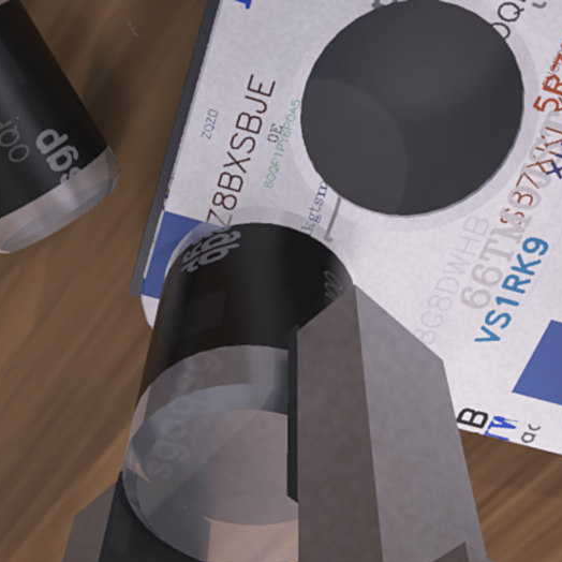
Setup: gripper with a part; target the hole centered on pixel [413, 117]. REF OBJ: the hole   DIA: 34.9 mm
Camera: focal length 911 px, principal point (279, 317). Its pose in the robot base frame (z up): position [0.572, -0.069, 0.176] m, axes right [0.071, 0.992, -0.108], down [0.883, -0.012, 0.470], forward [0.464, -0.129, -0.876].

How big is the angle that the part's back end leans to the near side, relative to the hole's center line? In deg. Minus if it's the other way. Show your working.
Leading end at (260, 285)
30 mm back along its center line: (253, 404)
If it were straight, that would be at (261, 393)
The difference has a component of 10.2 px to the far side
At about 6.14 px/mm, that's 10.2 / 6.14 = 1.7 mm
Its back end leans asin(1.7 / 30) = 3° that way, so its leading end points to the near side
Answer: -3
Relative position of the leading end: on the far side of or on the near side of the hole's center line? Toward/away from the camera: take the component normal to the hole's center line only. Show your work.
Leading end at (260, 285), hole at (413, 117)
Gap along the axis ≈ 6.7 mm
Pushed straight in, it lands at (260, 266)
Its miss has a component of 116.2 px to the far side
Scale that way ≈ 5.73 px/mm
Offset = 116.2 / 5.73 = 20.3 mm
Answer: Far side
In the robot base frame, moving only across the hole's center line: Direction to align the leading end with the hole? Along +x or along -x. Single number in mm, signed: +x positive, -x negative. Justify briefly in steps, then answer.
Move right ≈ 28.5 mm, along [-0.13, 0.98, -0.12]
Move to the far side ≈ -20.3 mm, along [0.99, 0.12, -0.07]
x: 28.5 × -0.13 + -20.3 × 0.99 = -23.8 mm
Answer: -23.8
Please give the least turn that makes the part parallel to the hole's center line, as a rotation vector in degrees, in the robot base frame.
[-2, -3, 1]
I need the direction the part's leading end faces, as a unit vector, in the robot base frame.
[-0.11, -0.09, -0.99]
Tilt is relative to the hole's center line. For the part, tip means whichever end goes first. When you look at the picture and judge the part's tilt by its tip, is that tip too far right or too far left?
The tip is too far right.
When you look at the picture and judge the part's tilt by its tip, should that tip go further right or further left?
The tip should go further left.
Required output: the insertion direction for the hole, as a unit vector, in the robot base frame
[-0.05, -0.13, -0.99]
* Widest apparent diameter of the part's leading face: 163 px
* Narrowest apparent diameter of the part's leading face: 138 px
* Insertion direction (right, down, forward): [-0.02, -0.51, 0.86]
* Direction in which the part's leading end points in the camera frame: [0.01, -0.56, 0.83]
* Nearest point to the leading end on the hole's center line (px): (420, 132)
